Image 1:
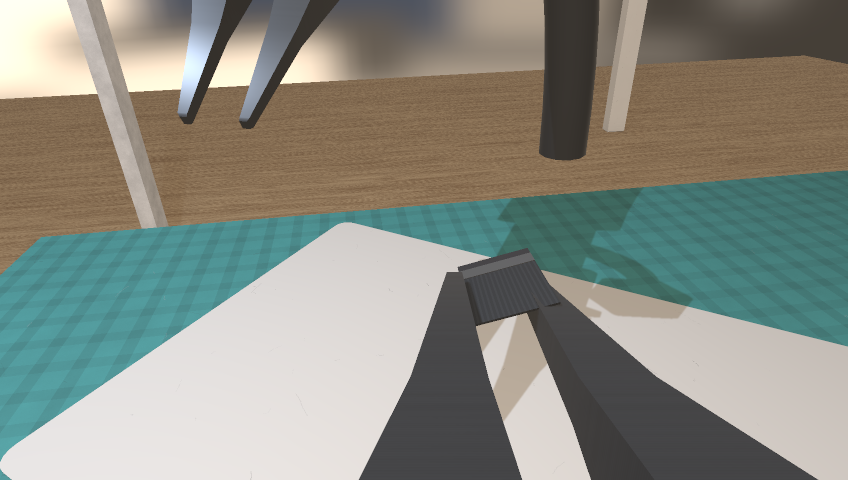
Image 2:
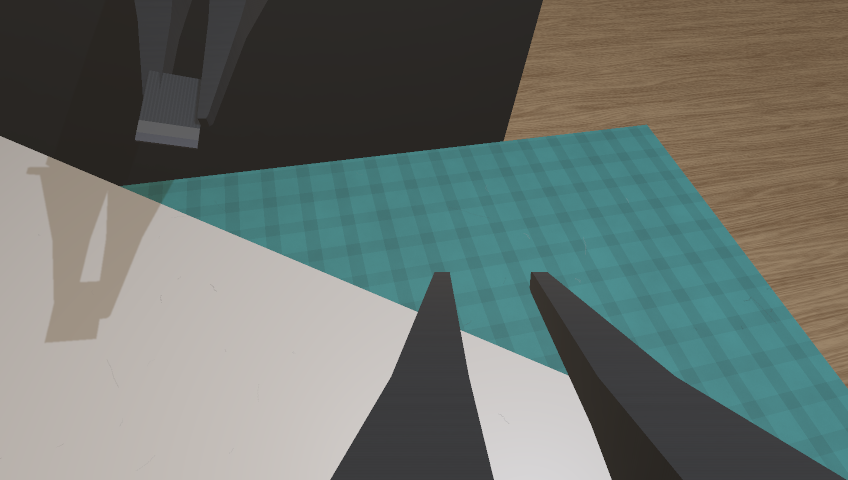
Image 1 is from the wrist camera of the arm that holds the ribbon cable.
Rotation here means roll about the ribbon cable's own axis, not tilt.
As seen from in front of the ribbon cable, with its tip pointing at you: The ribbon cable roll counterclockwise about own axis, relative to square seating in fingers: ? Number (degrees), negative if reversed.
-17
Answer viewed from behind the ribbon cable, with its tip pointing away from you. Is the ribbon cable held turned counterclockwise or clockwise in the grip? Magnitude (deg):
Counterclockwise, 17°
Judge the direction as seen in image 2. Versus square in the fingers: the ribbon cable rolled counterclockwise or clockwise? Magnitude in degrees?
Clockwise, 17°
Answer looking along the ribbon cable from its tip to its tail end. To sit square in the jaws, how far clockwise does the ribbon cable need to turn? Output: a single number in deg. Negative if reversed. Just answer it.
-17
